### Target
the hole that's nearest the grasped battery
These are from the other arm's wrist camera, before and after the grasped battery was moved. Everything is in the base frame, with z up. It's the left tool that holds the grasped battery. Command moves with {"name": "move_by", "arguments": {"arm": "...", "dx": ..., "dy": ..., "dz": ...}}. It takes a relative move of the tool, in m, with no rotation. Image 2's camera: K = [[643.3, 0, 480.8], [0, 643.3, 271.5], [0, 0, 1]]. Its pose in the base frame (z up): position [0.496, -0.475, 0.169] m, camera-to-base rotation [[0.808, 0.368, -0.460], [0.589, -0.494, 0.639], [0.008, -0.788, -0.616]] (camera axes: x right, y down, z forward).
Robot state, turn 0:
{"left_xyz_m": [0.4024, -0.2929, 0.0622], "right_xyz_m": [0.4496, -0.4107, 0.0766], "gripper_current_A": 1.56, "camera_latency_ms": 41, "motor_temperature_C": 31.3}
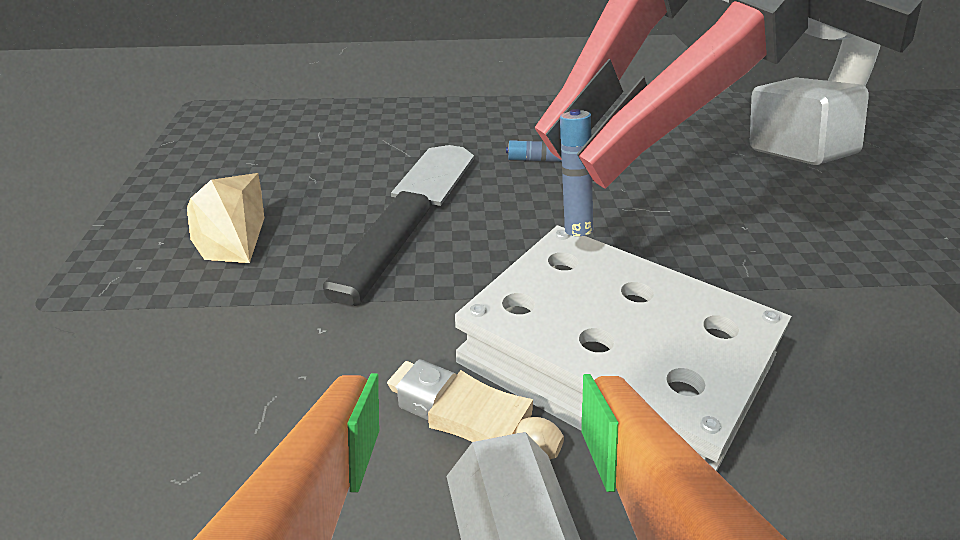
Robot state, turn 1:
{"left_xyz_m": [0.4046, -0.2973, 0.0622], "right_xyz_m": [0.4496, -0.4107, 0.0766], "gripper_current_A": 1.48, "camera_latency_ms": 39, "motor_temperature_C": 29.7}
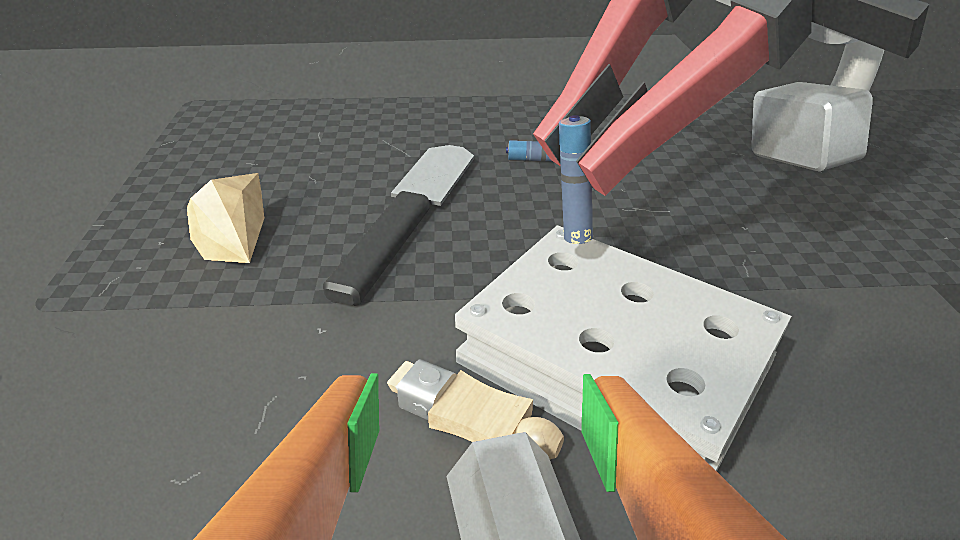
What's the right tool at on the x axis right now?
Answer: 0.4496
